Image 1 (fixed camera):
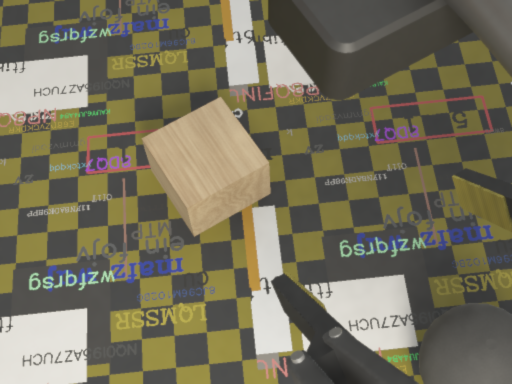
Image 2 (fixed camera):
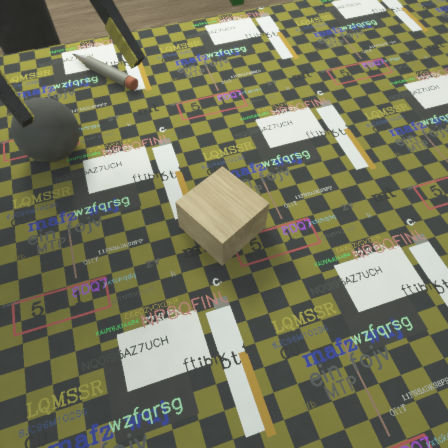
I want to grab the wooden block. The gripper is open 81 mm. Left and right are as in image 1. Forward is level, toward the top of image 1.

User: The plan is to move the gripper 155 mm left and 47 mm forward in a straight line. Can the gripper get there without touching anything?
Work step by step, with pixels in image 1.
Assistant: Path of the gripper's tip: (377, 238) to (21, 148)
Height above the table: 86 mm to 86 mm
Nothing is in the way.
Answer: Yes.
